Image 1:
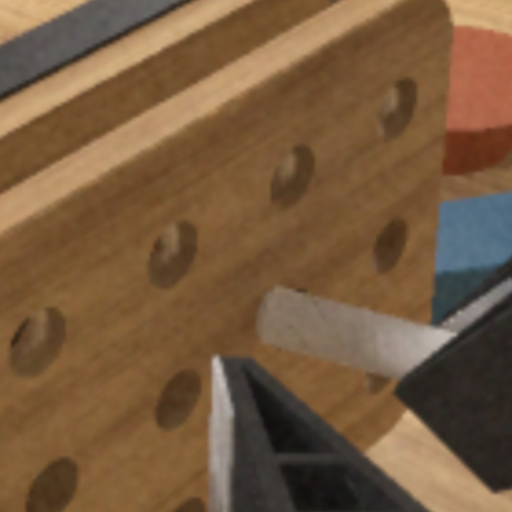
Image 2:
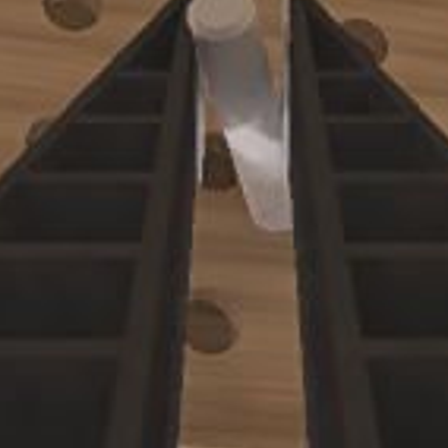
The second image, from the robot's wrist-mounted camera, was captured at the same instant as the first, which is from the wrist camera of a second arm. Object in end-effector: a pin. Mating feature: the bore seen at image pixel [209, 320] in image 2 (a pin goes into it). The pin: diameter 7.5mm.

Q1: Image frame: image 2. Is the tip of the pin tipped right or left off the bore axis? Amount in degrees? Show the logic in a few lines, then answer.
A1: Tip at (277, 209)
30 mm back along its center line: (244, 94)
If it were straight, that would be at (342, 118)
The difference has a component of 92.0 px left
At about 8.2 px/mm, that's 92.0 / 8.2 = 11.2 mm
Its tail end leans asin(11.2 / 30) = 22° that way, so its tip points right
So: right, 22°

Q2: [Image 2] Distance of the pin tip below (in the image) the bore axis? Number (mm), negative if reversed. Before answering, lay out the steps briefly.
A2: Tip at (277, 209), bore at (209, 320)
Gap along the axis ≈ 2.3 mm
Pushed straight in, it lands at (273, 215)
Its miss has a component of 109.5 px toward the top of the picture
Scale that way ≈ 7.25 px/mm
Offset = 109.5 / 7.25 = 15.1 mm
So: -15.1

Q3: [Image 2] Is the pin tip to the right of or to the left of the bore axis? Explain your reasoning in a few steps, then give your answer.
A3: Tip at (277, 209), bore at (209, 320)
Gap along the axis ≈ 2.3 mm
Pushed straight in, it lands at (273, 215)
Its miss has a component of 64.3 px right
Scale that way ≈ 7.22 px/mm
Offset = 64.3 / 7.22 = 8.9 mm
So: right

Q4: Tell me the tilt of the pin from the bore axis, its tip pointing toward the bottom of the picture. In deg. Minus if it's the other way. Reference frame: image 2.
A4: +6

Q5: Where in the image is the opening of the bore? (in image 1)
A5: (292, 177)

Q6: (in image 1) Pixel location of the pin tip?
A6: (262, 312)

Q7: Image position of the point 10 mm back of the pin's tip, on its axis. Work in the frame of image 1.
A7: (338, 333)

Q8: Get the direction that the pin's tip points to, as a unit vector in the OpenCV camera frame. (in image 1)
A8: [-0.92, -0.25, 0.30]

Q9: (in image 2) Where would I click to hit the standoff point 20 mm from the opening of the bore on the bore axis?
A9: (244, 272)

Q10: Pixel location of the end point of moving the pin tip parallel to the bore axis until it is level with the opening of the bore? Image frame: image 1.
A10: (248, 305)
